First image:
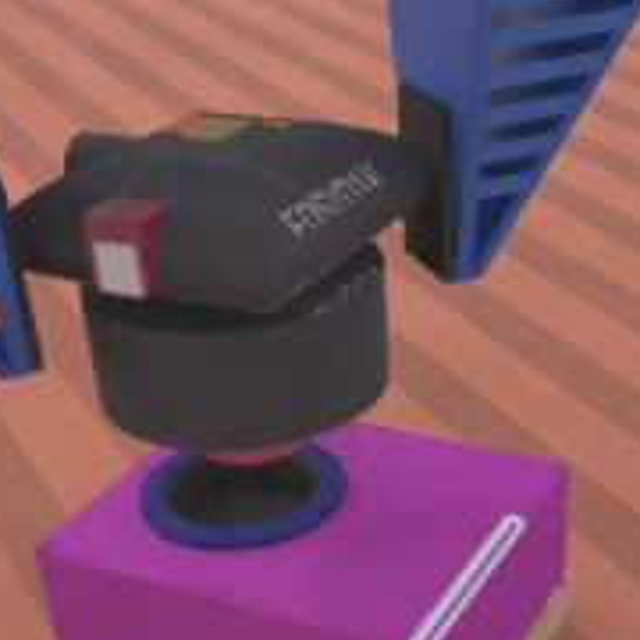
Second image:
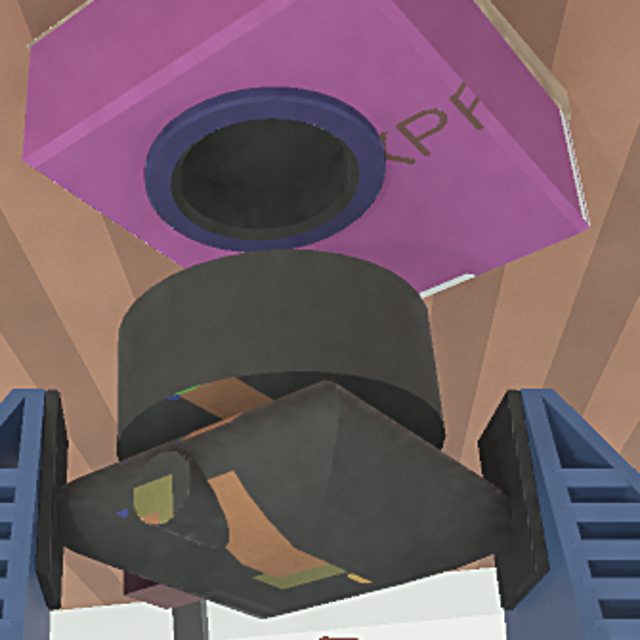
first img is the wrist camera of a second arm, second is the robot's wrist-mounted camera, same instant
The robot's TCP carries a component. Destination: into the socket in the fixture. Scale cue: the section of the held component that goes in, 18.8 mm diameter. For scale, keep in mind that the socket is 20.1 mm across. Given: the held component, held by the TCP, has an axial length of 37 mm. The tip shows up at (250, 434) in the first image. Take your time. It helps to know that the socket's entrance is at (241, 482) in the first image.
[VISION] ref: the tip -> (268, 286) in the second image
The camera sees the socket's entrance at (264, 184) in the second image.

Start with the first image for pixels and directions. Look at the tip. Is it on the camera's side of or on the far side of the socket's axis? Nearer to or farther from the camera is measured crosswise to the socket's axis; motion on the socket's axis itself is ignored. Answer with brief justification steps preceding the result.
The first image: tip at (250, 434), socket at (241, 482)
The second image: tip at (268, 286), socket at (264, 184)
Let g be the gap along the axis, d the offset away from the first image's camera, and s the offset to the right in the first image
s ≈ 1.9 mm
In the first image it looks 5.8 mm out along the axis: 0.86 g + 0.51 d = 5.8
In the second image it looks 12.0 mm out along the axis: 0.78 g - 0.6 d + 0.21 s = 12.0
Solving: g = 10.3 mm, d = -6.0 mm
Answer: camera's side

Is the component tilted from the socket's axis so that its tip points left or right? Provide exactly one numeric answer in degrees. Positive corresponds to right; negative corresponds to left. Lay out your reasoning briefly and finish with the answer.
Tip at (250, 434)
30 mm back along its center line: (224, 199)
If it were straight, that would be at (220, 200)
The difference has a component of 3.2 px right
At about 8.9 px/mm, that's 3.2 / 8.9 = 0.4 mm
Its back end leans asin(0.4 / 30) = 1° that way, so its tip points left
Answer: -1
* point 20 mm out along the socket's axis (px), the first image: (223, 345)
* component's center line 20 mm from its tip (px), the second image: (278, 437)
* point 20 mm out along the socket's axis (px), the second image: (271, 328)
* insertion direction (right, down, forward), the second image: [0.00, -0.89, 0.46]
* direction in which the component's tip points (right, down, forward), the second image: [-0.01, -0.89, 0.46]
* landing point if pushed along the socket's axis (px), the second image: (264, 217)
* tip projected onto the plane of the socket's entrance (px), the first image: (259, 503)

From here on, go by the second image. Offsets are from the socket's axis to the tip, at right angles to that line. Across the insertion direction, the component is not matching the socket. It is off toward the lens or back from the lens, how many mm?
Back from the lens, 6.3 mm.
